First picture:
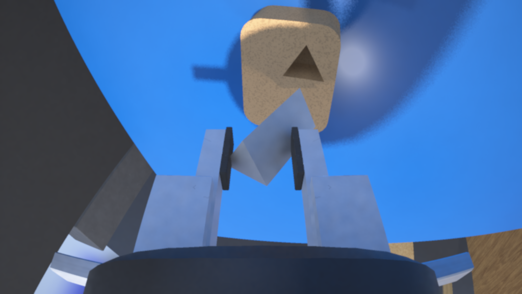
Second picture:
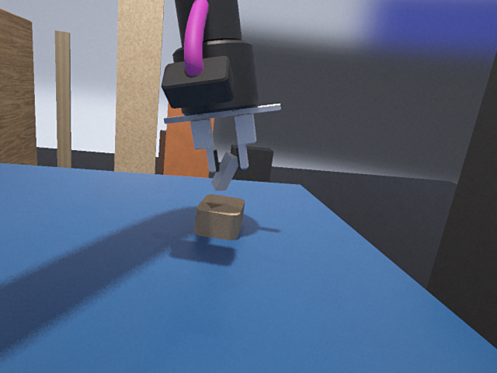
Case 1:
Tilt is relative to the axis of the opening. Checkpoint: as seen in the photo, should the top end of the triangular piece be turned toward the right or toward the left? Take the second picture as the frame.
left
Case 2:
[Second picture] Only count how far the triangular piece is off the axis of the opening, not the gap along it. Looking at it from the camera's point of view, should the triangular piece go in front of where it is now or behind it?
front
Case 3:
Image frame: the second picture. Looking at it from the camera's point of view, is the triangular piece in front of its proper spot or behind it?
behind
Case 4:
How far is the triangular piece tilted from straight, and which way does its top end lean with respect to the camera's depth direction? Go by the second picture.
4 degrees, top end toward the camera
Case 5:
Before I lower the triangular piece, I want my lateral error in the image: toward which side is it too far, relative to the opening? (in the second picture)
The right.
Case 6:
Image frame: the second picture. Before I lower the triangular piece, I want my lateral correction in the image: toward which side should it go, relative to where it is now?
The left.
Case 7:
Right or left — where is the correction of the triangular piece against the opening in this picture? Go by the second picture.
Left
